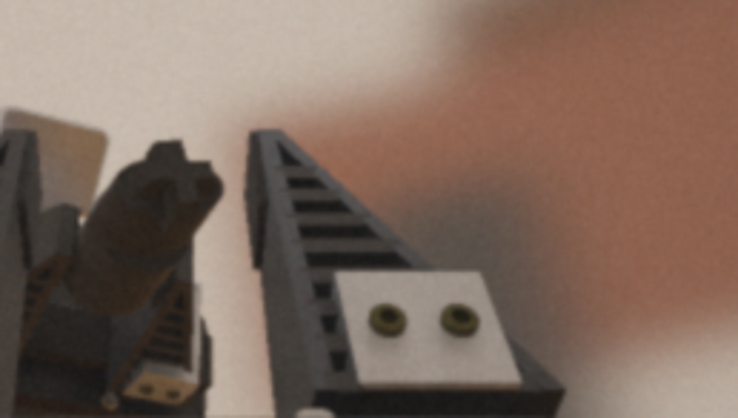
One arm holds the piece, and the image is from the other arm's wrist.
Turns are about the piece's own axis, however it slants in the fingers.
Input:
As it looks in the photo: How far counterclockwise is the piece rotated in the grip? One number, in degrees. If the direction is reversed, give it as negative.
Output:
17

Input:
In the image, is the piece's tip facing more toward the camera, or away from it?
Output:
toward

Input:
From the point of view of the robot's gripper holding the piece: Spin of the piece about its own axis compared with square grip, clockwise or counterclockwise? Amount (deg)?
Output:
clockwise, 17 degrees

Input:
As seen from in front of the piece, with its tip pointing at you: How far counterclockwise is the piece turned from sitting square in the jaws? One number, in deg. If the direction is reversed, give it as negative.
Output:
17

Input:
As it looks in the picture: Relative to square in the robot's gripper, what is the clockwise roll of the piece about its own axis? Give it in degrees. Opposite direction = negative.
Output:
-17
